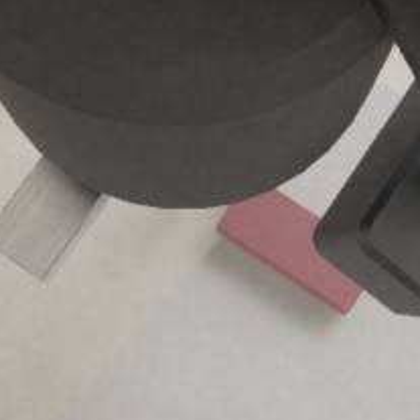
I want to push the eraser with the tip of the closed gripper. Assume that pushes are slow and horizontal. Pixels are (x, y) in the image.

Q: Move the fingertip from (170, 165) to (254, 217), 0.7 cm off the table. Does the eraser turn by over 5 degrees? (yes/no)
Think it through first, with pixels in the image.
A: In the image, it goes mostly right.
The center of mass is at (298, 245).
The push's line passes through the center of mass.
Pushing right, through the center of mass, slides it with almost no turn.
Answer: no
